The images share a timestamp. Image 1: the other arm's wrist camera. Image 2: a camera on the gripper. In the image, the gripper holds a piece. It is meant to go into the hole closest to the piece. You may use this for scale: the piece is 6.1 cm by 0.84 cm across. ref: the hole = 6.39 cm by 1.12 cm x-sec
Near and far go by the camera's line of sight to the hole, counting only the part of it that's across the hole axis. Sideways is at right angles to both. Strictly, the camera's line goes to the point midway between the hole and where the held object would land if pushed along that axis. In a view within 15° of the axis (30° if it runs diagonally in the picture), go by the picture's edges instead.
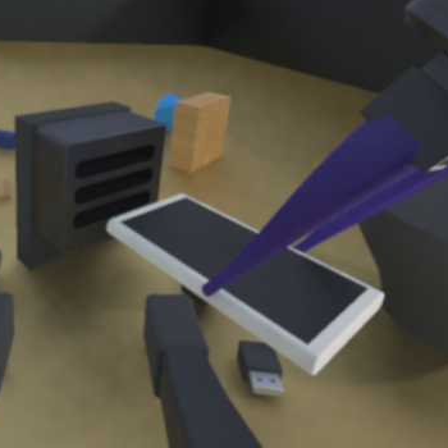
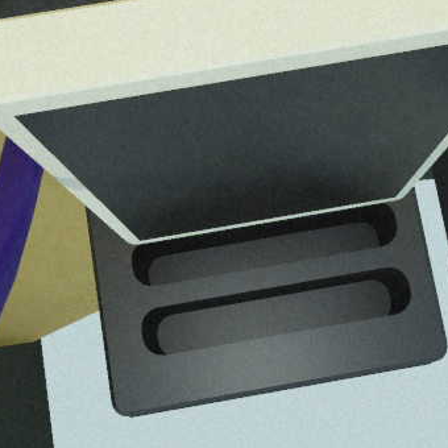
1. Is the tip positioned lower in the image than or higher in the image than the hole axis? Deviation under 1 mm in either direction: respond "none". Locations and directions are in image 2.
higher
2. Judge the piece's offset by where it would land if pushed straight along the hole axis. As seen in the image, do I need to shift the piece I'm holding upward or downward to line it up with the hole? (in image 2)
downward
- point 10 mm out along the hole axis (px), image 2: (265, 237)
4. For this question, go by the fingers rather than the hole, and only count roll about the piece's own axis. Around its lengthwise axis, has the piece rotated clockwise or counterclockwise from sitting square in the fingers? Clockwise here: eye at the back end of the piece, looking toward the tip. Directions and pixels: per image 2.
counterclockwise
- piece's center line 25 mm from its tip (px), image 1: (181, 231)
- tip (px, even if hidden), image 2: (265, 202)
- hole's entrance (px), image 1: (116, 185)
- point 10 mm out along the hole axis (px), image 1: (127, 191)
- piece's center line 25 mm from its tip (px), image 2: (265, 180)
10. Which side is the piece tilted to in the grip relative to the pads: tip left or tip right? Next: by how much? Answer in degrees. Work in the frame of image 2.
0.3° left
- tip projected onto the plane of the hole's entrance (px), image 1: (114, 192)
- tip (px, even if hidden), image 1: (147, 211)
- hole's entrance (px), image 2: (264, 243)
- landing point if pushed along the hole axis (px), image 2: (264, 223)
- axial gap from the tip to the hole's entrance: 29.1 mm
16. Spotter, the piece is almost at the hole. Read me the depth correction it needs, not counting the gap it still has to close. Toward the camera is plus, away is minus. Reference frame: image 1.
+2.2 mm
